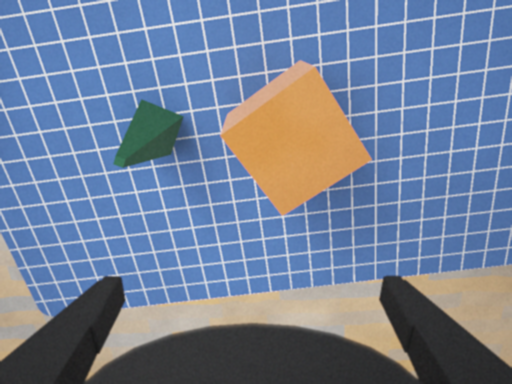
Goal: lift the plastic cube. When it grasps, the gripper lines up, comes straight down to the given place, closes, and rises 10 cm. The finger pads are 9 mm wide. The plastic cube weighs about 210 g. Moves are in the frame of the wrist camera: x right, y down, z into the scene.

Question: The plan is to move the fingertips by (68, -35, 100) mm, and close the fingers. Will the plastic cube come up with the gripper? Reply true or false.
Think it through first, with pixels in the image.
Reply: Open fingertips: (285, 192) and (428, 192)
Their height above the table: 42 mm
Way in: a finger hits the plastic cube at (278, 197).
Answer: false

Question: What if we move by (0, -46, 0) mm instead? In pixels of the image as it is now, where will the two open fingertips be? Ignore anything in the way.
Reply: (124, 163) and (380, 163)

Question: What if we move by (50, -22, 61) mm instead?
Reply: (258, 217) and (432, 217)

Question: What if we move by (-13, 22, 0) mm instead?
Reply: (89, 347) and (346, 346)
